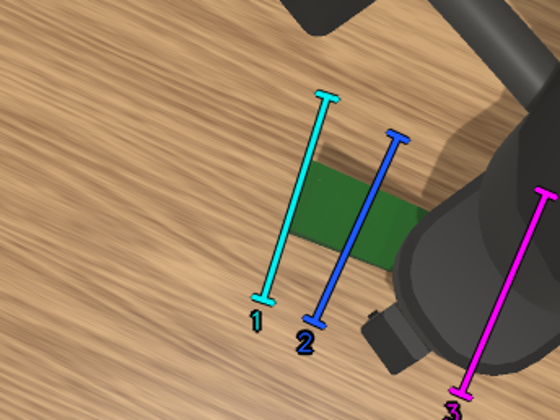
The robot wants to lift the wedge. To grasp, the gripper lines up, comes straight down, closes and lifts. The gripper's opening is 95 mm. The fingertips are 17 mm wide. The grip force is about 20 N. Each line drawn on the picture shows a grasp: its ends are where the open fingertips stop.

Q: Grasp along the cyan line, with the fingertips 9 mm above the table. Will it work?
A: Yes
